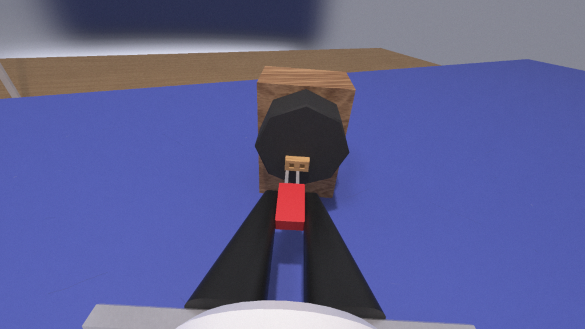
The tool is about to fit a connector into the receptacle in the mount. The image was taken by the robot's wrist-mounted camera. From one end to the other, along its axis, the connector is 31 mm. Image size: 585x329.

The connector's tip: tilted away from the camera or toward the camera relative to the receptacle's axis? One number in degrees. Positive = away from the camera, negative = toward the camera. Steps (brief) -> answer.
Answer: Tip at (292, 171)
30 mm back along its center line: (289, 223)
If it were straight, that would be at (289, 219)
The difference has a component of 4.3 px away from the camera
At about 1.77 px/mm, that's 4.3 / 1.77 = 2.4 mm
Its rear end leans asin(2.4 / 30) = 5° that way, so its tip points toward the camera
=> -5

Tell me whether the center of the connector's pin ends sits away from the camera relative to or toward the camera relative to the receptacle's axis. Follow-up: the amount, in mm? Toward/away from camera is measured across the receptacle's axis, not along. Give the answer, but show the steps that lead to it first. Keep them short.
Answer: Tip at (292, 171), receptacle at (296, 166)
Gap along the axis ≈ 1.2 mm
Pushed straight in, it lands at (292, 170)
Its miss has a component of 4.3 px away from the camera
Scale that way ≈ 1.67 px/mm
Offset = 4.3 / 1.67 = 2.6 mm
=> away, 2.6 mm

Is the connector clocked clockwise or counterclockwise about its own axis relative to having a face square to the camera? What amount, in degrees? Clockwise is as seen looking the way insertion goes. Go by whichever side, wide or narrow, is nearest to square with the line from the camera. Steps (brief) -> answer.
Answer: Across its tip, its midline runs from (285, 171) to (299, 172)
Square to the camera, that would run from (285, 171) to (299, 172)
So it's rolled about 0°
=> 0°

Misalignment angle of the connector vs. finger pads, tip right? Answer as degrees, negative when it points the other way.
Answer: 0
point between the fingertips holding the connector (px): (291, 194)
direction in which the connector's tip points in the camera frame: [0.03, -0.64, 0.76]
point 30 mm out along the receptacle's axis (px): (295, 212)
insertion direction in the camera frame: [0.03, -0.58, 0.81]
